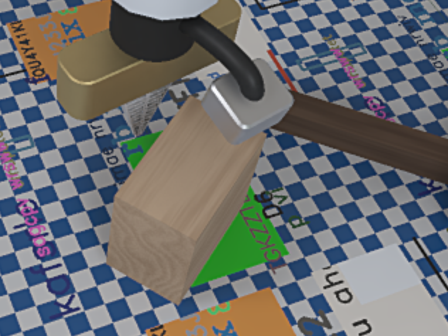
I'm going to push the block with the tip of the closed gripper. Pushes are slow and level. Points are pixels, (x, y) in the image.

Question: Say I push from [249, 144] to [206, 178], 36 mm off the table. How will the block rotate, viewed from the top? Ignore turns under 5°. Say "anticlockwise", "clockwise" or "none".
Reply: none
